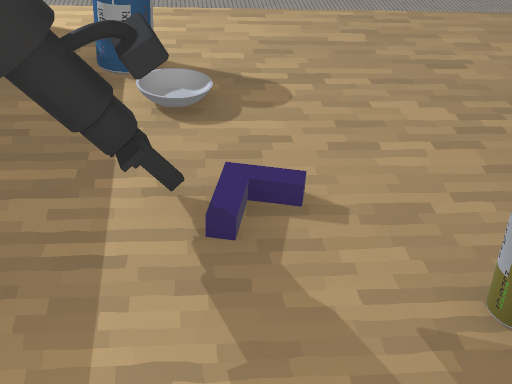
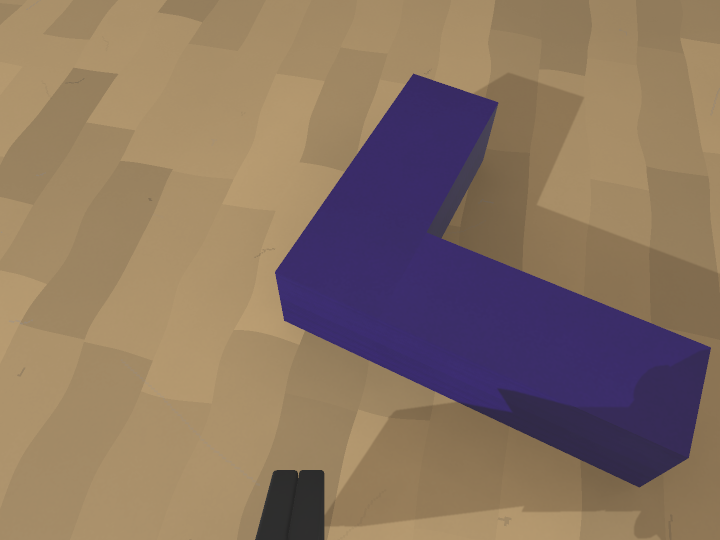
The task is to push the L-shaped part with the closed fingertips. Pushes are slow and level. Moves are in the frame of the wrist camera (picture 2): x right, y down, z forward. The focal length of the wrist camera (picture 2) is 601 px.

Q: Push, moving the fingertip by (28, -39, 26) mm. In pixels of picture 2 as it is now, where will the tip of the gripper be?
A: (423, 308)

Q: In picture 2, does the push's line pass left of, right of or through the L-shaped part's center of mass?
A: Through it

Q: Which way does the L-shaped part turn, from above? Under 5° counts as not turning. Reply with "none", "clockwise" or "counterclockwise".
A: none

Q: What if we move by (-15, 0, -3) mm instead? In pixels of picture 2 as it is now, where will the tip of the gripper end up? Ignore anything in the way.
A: (220, 514)

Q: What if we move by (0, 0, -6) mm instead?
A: (296, 520)

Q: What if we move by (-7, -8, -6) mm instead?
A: (260, 478)
